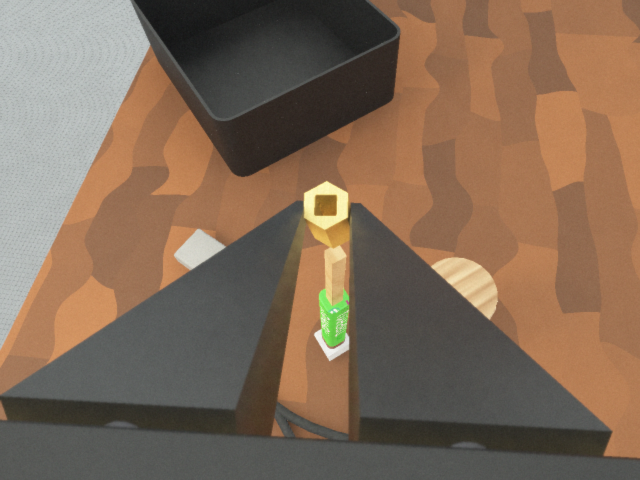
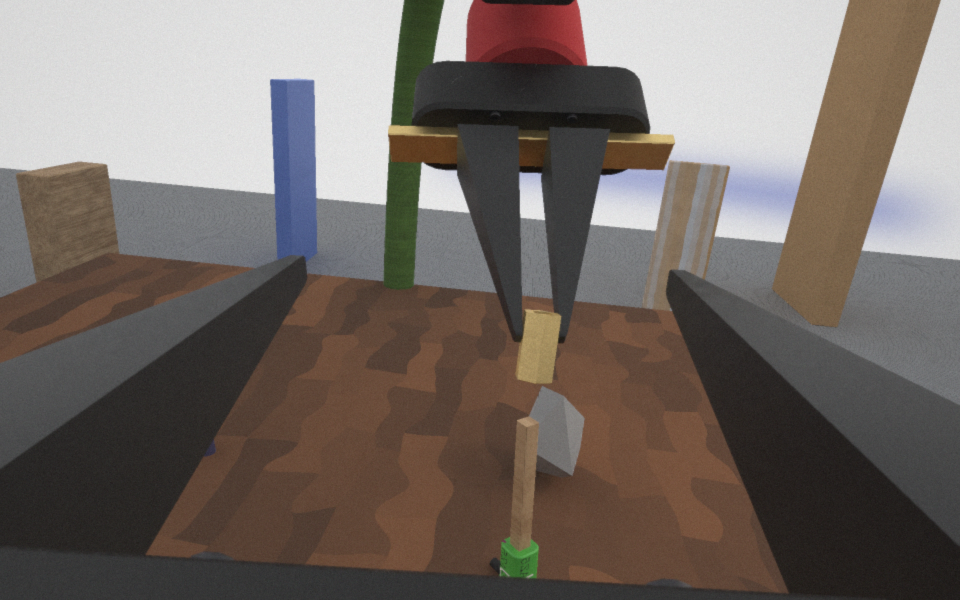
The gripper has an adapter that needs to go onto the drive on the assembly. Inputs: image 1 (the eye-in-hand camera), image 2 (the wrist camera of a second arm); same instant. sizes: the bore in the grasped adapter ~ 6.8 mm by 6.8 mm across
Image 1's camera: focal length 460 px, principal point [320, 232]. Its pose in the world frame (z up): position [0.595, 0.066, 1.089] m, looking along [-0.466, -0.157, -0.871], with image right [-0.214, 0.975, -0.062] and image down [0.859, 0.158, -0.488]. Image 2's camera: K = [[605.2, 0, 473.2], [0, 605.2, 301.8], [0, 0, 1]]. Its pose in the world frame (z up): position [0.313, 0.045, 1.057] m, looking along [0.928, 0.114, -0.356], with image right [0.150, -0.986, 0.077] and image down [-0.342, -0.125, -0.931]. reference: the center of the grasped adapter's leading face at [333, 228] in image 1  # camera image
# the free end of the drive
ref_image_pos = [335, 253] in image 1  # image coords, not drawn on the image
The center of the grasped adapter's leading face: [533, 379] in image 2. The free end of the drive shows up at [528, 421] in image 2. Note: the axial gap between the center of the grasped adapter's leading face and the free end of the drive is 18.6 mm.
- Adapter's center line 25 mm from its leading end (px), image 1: [325, 205]
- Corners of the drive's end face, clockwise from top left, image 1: [324, 250], [338, 243], [346, 256], [332, 264]
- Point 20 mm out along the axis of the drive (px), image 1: [335, 231]
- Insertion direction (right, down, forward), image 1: [0.02, 0.43, 0.90]
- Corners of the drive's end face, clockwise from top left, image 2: [516, 420], [529, 416], [539, 423], [526, 427]
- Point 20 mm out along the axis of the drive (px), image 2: [531, 374]
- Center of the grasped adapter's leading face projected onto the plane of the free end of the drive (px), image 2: [530, 423]
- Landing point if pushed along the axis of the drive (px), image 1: [333, 249]
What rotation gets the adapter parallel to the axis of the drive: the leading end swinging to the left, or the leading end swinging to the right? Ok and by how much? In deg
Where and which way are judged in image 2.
Right, 4°
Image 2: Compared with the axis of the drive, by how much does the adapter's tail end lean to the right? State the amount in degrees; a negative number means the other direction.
4
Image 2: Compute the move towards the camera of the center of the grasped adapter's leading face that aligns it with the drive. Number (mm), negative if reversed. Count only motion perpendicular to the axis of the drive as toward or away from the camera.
-1.6
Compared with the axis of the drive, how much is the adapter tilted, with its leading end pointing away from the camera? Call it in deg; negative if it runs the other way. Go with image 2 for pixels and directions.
-11
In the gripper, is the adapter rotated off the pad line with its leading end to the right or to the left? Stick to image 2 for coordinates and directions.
Left
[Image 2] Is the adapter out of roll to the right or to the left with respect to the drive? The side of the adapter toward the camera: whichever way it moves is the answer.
Left
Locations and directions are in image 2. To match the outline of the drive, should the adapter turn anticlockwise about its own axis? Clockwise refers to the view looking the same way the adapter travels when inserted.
Yes
